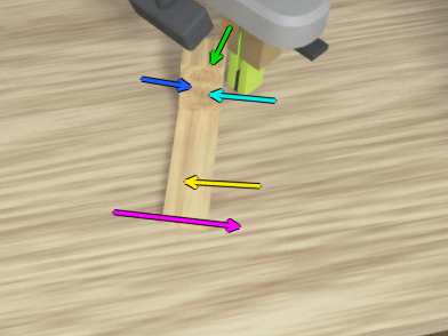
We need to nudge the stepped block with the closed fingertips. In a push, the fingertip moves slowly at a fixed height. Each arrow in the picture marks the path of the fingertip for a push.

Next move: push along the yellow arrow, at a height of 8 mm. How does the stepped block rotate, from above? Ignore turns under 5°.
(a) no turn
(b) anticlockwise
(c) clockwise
c
